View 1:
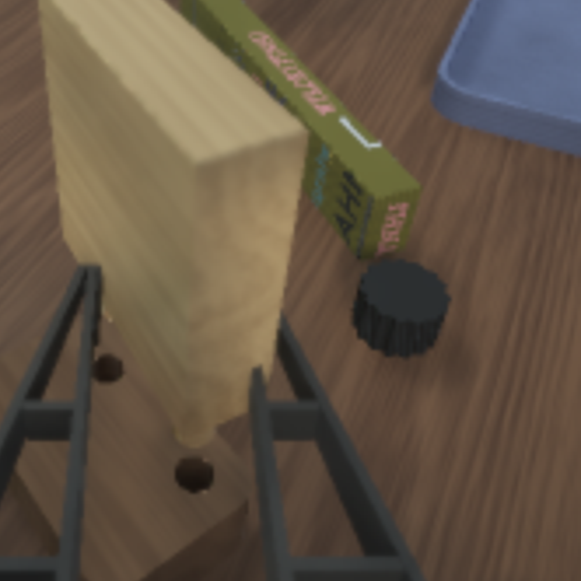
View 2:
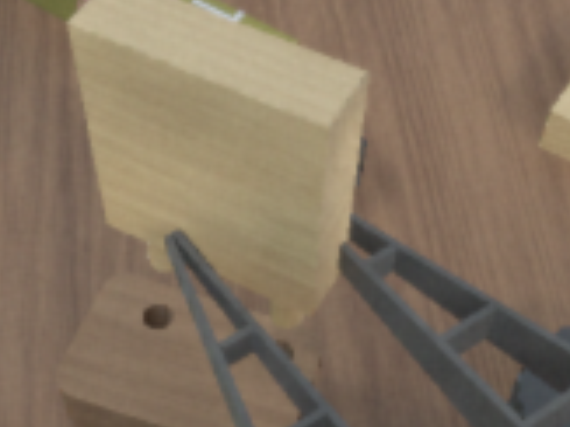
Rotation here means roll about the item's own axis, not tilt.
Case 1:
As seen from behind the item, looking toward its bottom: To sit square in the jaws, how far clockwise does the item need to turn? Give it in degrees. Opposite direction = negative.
26
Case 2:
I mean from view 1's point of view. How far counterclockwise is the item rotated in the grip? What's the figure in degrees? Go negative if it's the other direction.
26
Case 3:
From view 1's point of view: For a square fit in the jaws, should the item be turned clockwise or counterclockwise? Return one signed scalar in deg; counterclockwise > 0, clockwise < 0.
-26
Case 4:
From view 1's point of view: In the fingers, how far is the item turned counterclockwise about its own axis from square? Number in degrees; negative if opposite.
26
